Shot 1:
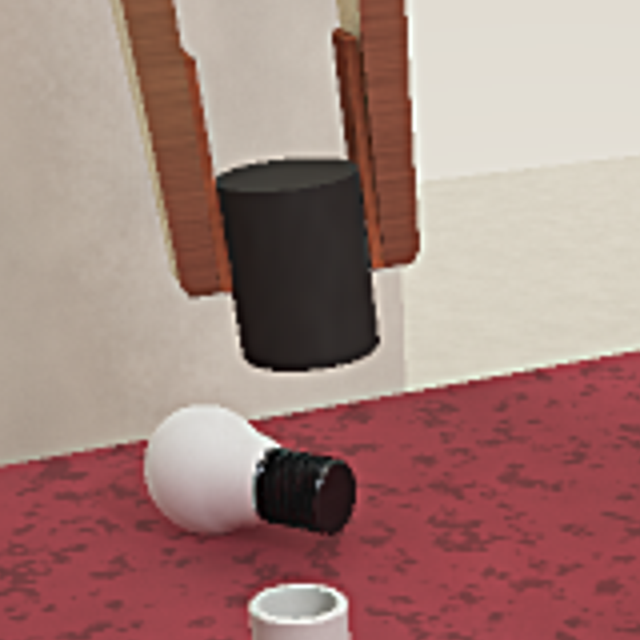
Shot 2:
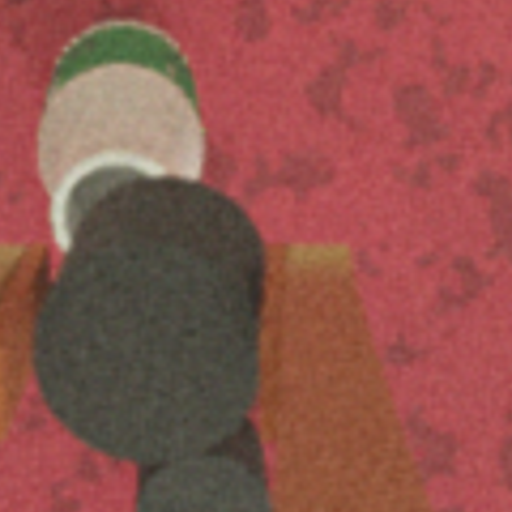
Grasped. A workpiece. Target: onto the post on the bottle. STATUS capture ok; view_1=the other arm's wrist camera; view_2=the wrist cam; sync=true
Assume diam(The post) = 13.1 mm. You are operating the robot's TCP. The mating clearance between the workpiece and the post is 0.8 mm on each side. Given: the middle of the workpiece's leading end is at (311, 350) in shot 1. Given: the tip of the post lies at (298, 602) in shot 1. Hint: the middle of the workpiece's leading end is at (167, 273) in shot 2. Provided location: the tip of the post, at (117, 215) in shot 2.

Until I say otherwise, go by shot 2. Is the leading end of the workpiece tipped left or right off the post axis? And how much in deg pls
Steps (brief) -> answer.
Leading end at (167, 273)
20 mm back along its center line: (148, 353)
If it were straight, that would be at (170, 355)
The difference has a component of 22.1 px left
At about 13.56 px/mm, that's 22.1 / 13.56 = 1.6 mm
Its rear end leans asin(1.6 / 20) = 5° that way, so its leading end points right
So: 5° right
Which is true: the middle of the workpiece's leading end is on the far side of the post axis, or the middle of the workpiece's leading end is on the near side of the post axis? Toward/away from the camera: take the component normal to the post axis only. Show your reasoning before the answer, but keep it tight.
Shot 2: leading end at (167, 273), post at (117, 215)
Shot 1: leading end at (311, 350), post at (298, 602)
Let g be the gap along the axis, d the offset away from shot 2's camera, and s the offset to the right in shot 2
s ≈ 4.6 mm
In shot 2 it looks 4.7 mm out along the axis: 0.27 g + 0.96 d - 0.04 s = 4.7
In shot 1 it looks 30.6 mm out along the axis: 0.92 g - 0.38 d + 0.06 s = 30.6
Solving: g = 31.4 mm, d = -3.7 mm
So: near side
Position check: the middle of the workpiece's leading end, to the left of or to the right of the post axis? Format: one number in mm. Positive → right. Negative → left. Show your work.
Leading end at (167, 273), post at (117, 215)
Gap along the axis ≈ 31.3 mm
Pushed straight on, it lands at (164, 178)
Its miss has a component of 46.9 px right
Scale that way ≈ 10.09 px/mm
Offset = 46.9 / 10.09 = 4.6 mm
So: +4.6
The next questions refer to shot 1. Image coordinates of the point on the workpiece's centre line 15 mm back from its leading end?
(293, 223)
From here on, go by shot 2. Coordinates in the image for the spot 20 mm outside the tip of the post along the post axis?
(114, 276)
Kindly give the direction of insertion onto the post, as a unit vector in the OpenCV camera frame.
[-0.08, -0.26, 0.96]
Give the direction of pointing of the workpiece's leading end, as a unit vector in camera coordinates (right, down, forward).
[0.00, -0.25, 0.97]
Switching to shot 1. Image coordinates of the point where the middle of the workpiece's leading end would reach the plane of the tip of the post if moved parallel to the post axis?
(327, 588)
